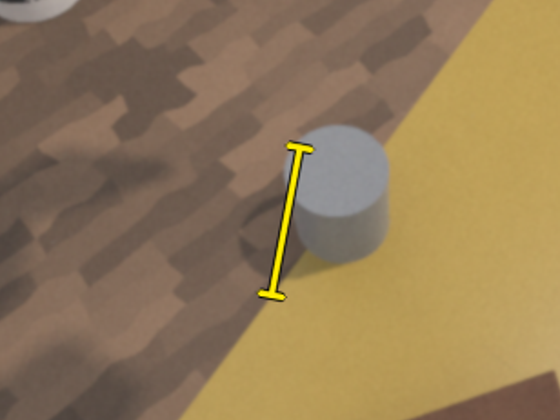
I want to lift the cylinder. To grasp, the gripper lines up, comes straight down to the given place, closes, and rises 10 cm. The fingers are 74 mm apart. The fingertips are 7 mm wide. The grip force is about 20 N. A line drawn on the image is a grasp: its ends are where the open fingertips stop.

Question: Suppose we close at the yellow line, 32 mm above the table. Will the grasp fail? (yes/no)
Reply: yes
